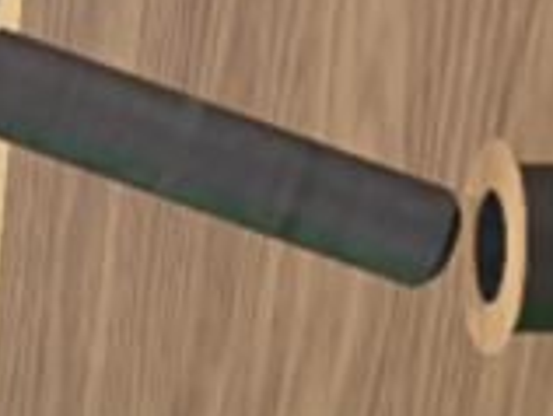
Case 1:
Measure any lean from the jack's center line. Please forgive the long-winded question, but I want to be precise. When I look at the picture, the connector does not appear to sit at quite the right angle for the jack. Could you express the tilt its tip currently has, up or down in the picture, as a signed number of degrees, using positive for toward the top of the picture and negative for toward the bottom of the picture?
-18°
